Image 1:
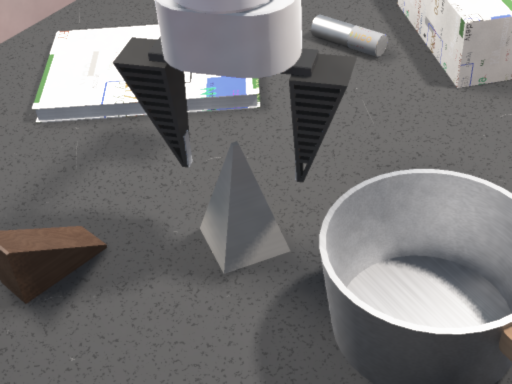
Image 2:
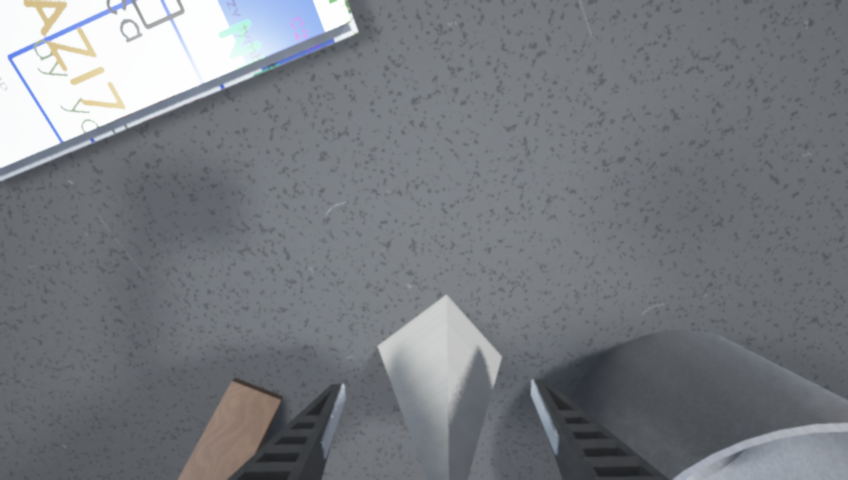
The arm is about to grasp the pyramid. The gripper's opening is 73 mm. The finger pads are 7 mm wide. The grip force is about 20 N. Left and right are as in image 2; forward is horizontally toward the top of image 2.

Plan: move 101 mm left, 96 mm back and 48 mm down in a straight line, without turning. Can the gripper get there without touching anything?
No.
